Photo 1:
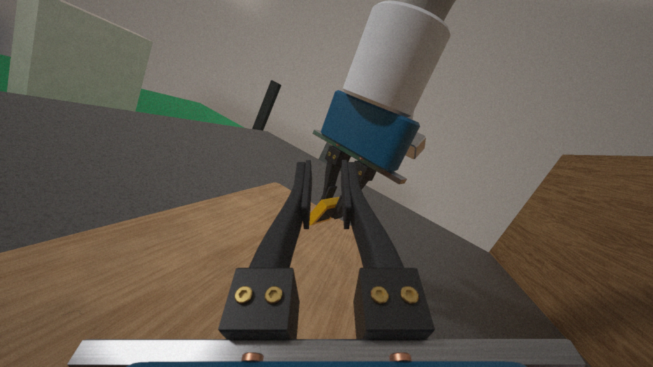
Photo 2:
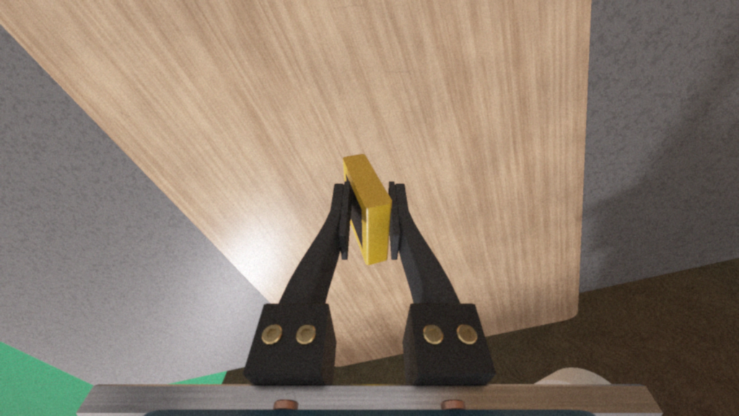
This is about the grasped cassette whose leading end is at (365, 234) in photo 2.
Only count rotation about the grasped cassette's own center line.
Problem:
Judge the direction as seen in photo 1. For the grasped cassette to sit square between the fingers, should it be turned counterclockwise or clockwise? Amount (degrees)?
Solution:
Counterclockwise, 18°
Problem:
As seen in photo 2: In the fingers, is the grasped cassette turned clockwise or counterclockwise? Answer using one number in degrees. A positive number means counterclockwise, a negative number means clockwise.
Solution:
18
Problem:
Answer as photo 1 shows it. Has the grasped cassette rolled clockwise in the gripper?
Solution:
Yes
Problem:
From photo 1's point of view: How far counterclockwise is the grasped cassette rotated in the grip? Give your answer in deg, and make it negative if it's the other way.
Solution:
-18
